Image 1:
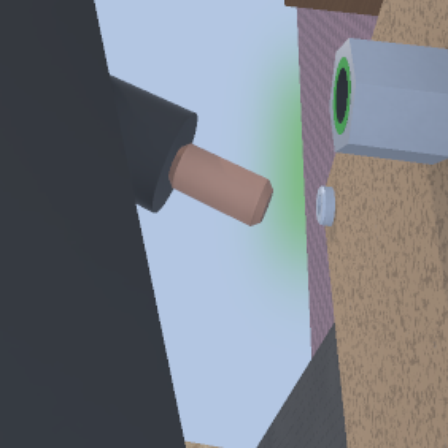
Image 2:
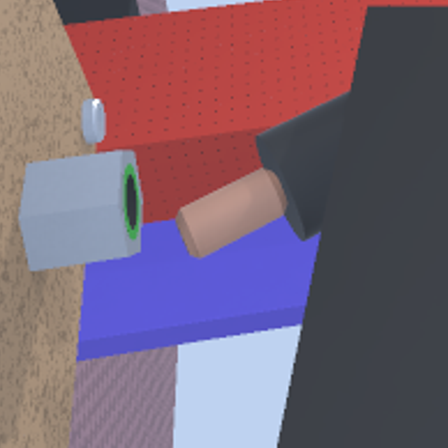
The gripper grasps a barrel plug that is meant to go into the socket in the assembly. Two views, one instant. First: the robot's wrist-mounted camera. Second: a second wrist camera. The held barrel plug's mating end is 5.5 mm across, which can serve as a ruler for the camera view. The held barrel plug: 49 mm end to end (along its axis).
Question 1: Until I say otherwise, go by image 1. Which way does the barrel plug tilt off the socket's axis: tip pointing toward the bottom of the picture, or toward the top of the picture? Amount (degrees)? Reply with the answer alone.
Down, 17 deg
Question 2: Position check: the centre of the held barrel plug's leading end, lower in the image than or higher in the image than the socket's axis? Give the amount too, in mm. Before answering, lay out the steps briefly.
Tip at (266, 206), socket at (341, 95)
Gap along the axis ≈ 7.4 mm
Pushed straight in, it lands at (335, 215)
Its miss has a component of 120.4 px toward the bottom of the picture
Scale that way ≈ 9.29 px/mm
Offset = 120.4 / 9.29 = 13.0 mm
Answer: Lower, 13.0 mm
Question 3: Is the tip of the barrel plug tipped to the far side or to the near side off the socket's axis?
Near side
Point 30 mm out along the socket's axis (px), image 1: (77, 63)
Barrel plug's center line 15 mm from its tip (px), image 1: (144, 147)
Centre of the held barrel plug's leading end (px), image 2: (182, 237)
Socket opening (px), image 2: (131, 201)
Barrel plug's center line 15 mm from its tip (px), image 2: (312, 170)
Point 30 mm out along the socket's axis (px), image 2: (388, 164)
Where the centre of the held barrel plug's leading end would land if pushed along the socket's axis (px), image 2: (108, 248)
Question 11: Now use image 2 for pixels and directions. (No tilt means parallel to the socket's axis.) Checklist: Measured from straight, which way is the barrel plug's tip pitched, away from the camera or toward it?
The tip is pitched 12° toward the camera.
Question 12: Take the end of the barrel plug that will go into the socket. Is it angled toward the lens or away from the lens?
Toward the lens
